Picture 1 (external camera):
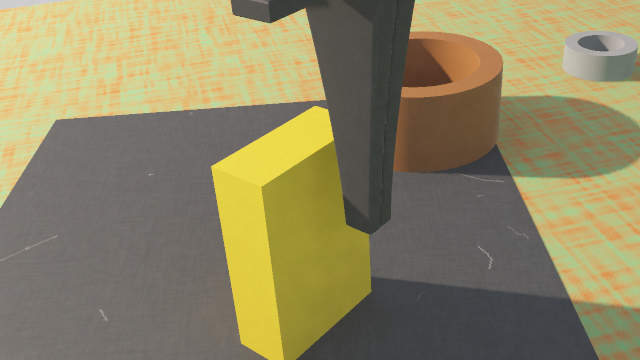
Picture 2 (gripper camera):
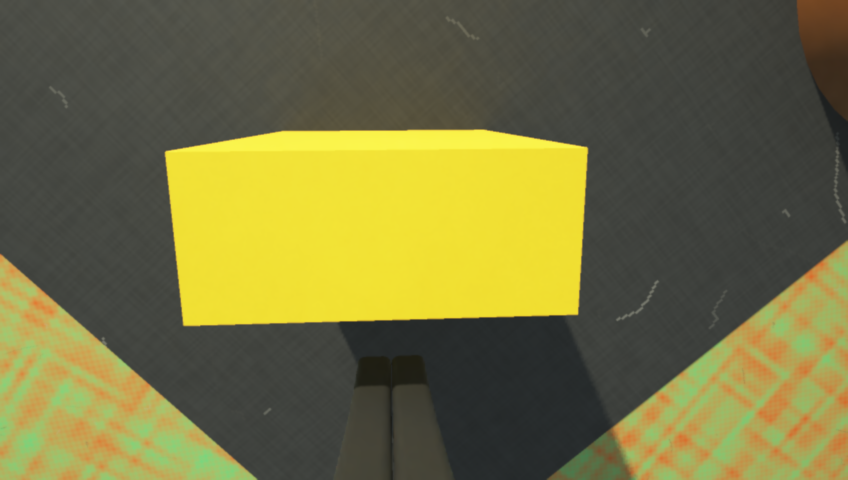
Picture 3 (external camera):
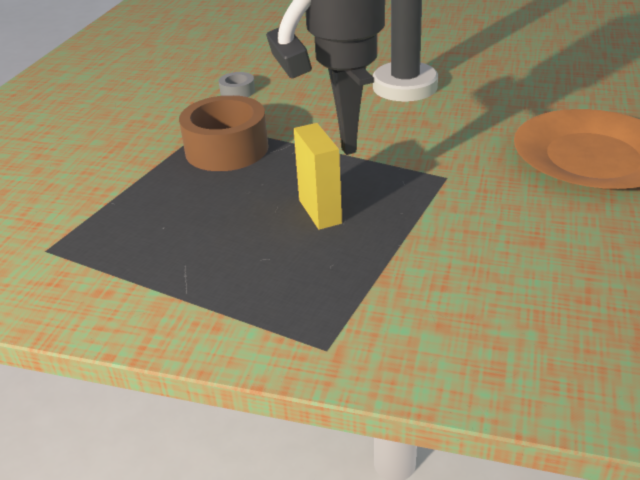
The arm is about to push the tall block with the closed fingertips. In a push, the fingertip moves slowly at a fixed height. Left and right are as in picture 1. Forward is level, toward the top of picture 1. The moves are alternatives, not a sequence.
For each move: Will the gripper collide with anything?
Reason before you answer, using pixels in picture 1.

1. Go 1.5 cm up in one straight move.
Path of the gripper's tip: [368, 223] to [367, 189]
Height above the table: 6.4 cm to 7.9 cm
Nothing is in the way.
Answer: No.

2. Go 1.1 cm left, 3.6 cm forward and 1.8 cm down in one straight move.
Path of the gripper's tip: [368, 223] to [340, 212]
Height above the table: 6.4 cm to 4.6 cm
After 1.9 cm, a finger hits the tall block at [335, 138].
Answer: Yes.

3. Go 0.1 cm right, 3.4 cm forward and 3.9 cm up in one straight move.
Path of the gripper's tip: [368, 223] to [361, 90]
Height above the table: 6.4 cm to 10.3 cm
Nothing is in the way.
Answer: No.
